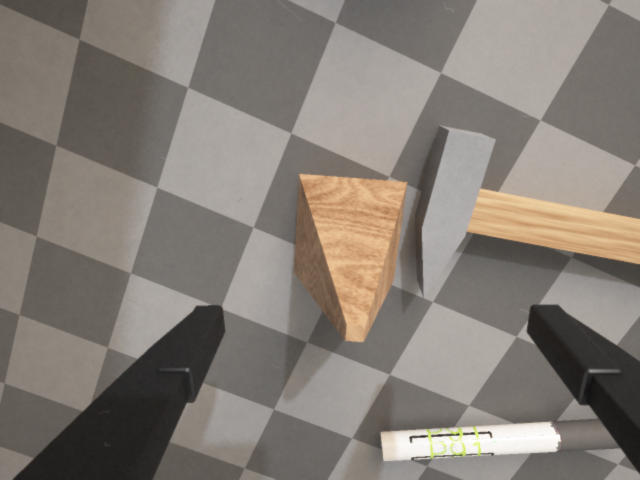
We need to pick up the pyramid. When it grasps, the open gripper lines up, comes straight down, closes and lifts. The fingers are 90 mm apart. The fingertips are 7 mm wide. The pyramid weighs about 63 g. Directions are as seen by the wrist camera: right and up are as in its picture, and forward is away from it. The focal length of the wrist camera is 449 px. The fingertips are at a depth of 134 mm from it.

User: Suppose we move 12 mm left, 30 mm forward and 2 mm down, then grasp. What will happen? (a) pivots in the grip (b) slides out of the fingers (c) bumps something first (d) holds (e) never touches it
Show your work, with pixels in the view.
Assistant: Open fingertips: (209, 310) and (456, 309)
Their height above the table: 73 mm
Way in: clear.
The fingers overlap it by 26 mm from their tips.
Width at the pads: 18 mm
Once gripped, the pads press on it about 15° from head-on.
Weight: about 63 g
Center of mass: (349, 248), 6 mm horizontally from the middle of where it's gripped
The pads can hold that.
Answer: d

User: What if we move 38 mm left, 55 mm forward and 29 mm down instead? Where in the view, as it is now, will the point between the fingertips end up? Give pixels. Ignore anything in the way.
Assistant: (268, 366)

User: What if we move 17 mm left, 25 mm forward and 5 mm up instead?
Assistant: (318, 291)

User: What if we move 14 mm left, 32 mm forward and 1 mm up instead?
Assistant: (326, 300)
